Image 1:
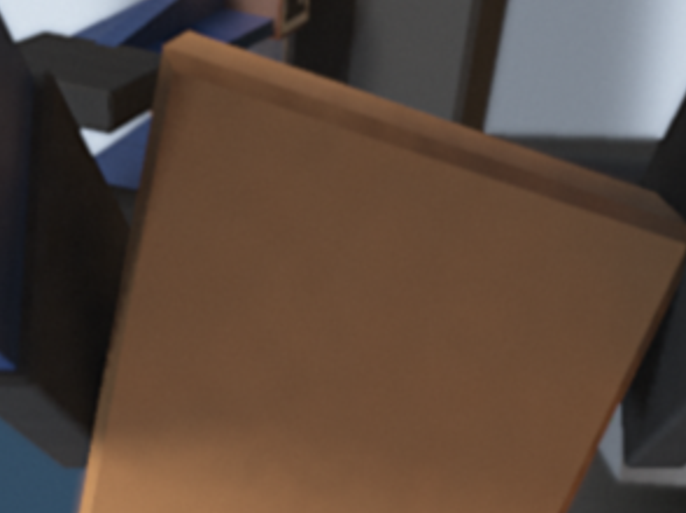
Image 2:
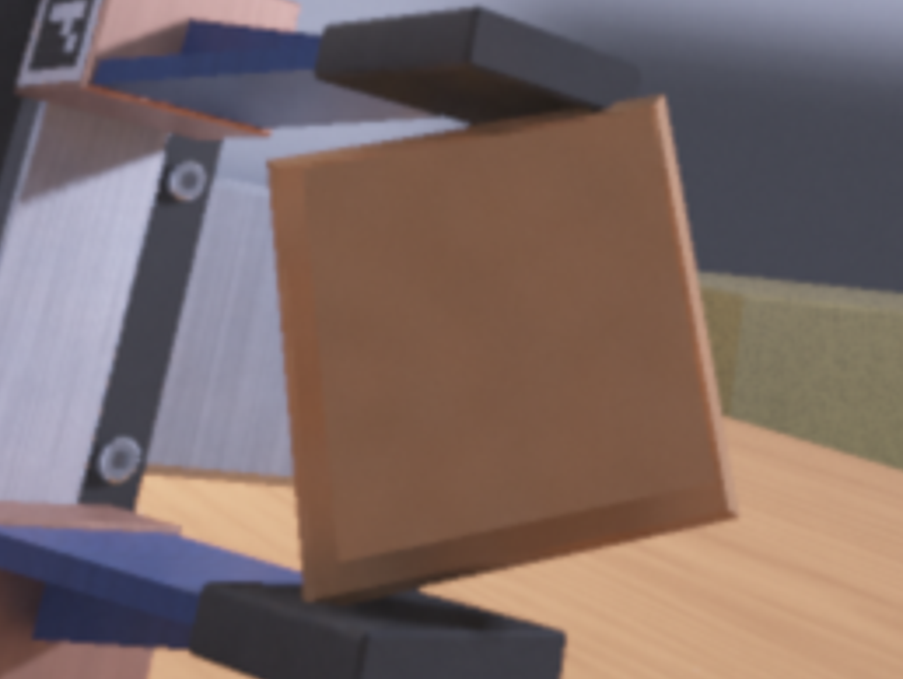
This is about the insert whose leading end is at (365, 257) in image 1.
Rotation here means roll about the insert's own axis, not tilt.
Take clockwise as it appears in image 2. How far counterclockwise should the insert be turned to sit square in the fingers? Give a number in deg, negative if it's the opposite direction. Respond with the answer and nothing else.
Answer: -18
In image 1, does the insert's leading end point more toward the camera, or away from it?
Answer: Away
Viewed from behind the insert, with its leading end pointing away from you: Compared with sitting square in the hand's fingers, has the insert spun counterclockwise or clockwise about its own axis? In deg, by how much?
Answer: Clockwise, 18°
